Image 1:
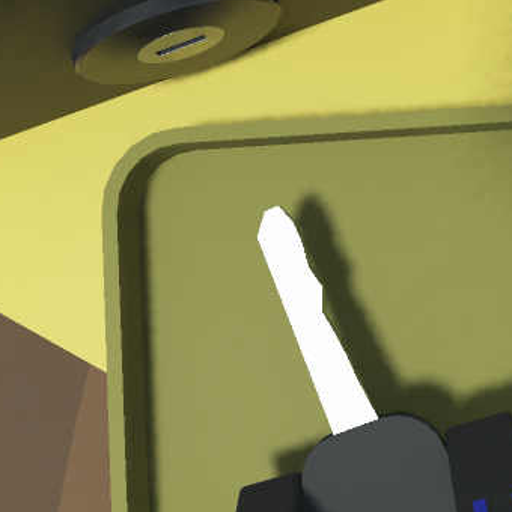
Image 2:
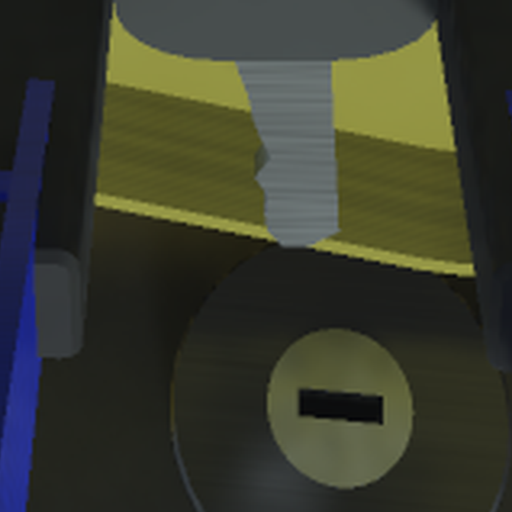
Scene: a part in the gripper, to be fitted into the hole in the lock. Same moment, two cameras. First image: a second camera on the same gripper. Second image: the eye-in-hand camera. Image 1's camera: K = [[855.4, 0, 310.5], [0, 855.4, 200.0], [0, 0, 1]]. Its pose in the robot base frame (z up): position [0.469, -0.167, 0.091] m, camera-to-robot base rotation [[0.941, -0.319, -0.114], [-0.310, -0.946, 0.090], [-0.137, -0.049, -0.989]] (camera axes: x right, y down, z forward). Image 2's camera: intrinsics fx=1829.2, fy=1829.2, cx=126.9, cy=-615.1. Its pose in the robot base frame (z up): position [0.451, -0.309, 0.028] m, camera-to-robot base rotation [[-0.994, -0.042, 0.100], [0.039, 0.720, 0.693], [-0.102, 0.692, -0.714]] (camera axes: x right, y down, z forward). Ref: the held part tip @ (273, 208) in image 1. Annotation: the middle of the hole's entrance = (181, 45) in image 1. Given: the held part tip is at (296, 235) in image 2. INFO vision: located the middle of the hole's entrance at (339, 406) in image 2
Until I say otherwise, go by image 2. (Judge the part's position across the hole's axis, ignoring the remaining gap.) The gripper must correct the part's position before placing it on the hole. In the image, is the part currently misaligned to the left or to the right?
To the left

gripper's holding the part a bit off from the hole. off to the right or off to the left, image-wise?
to the left

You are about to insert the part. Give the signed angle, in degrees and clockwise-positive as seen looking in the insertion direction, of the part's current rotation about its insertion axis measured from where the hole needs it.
-3°

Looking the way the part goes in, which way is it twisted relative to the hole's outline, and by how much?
Counterclockwise, 3°

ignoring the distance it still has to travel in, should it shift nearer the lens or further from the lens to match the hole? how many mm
nearer the lens, 4 mm
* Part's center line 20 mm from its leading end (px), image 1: (323, 337)
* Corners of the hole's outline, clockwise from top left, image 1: (154, 52), (203, 34), (207, 38), (159, 55)
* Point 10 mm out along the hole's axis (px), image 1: (202, 110)
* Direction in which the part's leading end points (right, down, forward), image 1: [-0.37, -0.93, 0.10]
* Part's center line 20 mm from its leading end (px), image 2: (286, 126)
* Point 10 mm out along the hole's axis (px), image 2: (344, 367)
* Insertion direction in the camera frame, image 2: [0.04, 0.72, 0.69]
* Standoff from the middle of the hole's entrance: 26 mm
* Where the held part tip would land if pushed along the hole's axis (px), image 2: (289, 349)
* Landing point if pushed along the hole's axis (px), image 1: (218, 41)

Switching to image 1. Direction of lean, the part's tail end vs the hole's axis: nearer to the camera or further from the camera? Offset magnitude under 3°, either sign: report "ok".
ok
